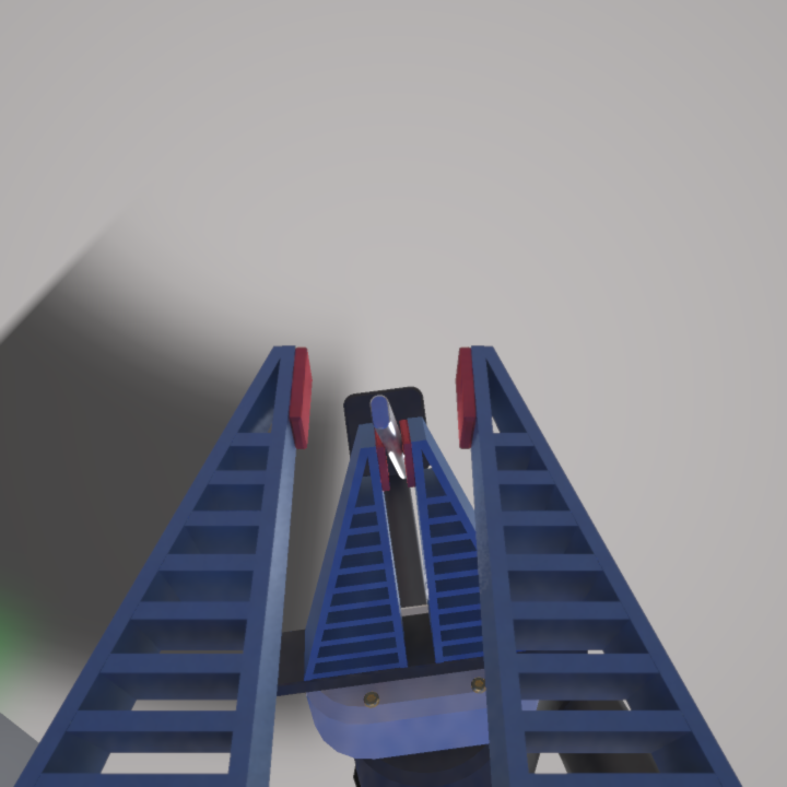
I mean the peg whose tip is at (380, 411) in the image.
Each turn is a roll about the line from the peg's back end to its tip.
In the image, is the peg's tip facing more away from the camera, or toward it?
toward
